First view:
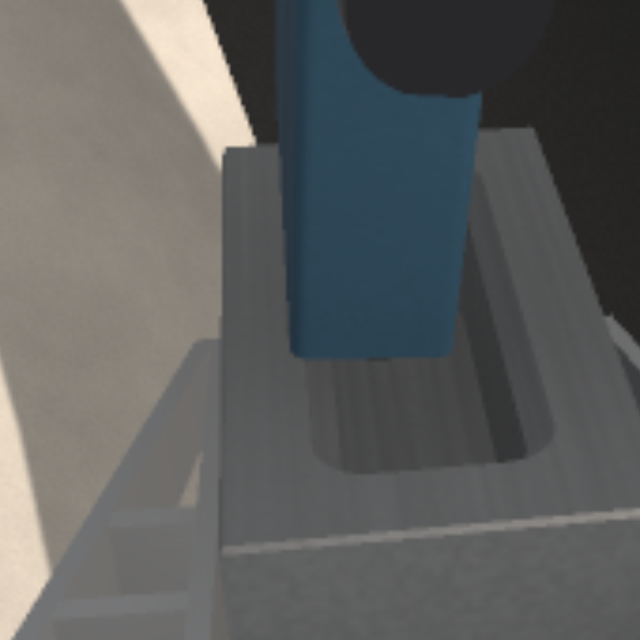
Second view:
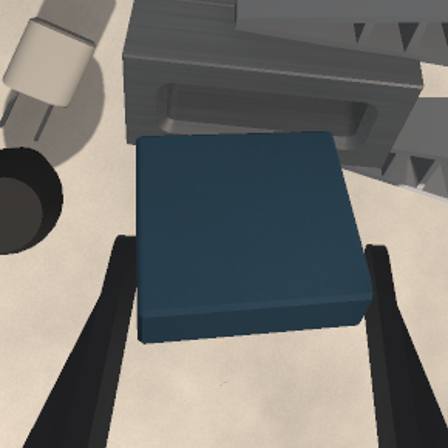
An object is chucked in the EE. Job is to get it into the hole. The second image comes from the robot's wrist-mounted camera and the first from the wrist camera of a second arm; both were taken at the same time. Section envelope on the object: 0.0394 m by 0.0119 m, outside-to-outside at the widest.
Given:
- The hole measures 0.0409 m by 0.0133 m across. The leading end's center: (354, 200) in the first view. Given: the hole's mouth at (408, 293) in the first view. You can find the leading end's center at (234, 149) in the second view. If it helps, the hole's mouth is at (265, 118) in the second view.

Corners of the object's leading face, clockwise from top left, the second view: (139, 136), (328, 130), (318, 160), (140, 167)
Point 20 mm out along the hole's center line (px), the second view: (262, 205)
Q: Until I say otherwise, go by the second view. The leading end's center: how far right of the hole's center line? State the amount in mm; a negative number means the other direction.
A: -6.1
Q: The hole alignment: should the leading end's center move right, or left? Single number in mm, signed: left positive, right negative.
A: -6.1
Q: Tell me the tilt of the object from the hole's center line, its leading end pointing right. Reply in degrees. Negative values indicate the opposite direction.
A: -9
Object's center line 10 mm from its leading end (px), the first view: (359, 97)
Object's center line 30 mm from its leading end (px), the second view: (252, 287)
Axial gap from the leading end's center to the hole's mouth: 5.8 mm
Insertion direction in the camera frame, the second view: [0.02, -0.77, 0.64]
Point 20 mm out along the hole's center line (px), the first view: (400, 65)
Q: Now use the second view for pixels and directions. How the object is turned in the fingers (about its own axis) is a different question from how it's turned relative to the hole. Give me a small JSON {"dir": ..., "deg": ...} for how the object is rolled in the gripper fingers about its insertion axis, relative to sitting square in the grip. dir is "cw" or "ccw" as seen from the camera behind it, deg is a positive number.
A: {"dir": "cw", "deg": 6}
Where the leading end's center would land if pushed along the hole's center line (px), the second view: (235, 126)
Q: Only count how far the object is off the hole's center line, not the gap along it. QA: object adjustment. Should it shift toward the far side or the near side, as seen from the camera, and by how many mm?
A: Near side, 3.2 mm
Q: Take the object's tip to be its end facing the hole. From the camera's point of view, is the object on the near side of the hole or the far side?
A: The far side.
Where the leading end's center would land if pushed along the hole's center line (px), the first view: (357, 260)
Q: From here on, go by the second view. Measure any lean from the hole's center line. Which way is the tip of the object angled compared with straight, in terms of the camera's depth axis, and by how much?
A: Away from the camera, 4°
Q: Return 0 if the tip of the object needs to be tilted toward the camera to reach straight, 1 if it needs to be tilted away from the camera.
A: 0
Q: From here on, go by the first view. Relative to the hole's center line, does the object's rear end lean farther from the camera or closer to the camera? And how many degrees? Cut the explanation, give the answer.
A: Closer, 9°
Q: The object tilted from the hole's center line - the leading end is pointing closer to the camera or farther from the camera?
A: Farther
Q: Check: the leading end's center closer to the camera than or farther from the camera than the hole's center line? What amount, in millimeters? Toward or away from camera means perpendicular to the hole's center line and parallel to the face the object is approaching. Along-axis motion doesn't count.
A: Farther, 5.6 mm
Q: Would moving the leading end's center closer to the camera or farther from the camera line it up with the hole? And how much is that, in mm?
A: Closer, 5.6 mm
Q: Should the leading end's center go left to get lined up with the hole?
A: No
